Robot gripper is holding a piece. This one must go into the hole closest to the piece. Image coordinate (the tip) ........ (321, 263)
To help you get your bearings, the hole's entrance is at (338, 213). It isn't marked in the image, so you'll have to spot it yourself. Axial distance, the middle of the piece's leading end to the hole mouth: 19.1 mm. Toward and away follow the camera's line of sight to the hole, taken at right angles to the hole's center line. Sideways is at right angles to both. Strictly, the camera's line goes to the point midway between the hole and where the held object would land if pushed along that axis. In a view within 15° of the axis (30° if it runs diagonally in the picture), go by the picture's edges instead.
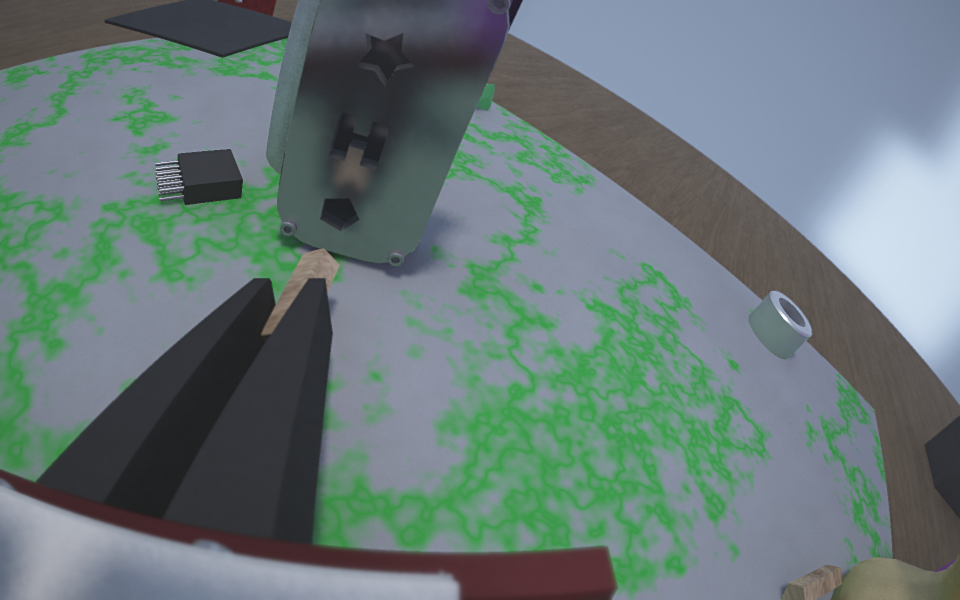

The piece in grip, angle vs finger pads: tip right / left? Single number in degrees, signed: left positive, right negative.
-5
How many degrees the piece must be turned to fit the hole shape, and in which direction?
20° clockwise
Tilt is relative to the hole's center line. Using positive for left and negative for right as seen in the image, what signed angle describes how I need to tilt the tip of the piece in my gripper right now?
5°
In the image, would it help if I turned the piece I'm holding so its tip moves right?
No
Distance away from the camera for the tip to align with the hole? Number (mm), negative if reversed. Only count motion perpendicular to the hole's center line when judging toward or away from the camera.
-4.1
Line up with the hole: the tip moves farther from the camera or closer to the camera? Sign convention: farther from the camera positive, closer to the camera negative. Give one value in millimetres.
-4.1
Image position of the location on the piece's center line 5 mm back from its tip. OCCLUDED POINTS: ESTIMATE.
(315, 274)
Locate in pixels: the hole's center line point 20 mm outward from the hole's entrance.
(323, 254)
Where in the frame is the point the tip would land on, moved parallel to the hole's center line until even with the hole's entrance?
(335, 224)
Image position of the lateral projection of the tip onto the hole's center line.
(324, 251)
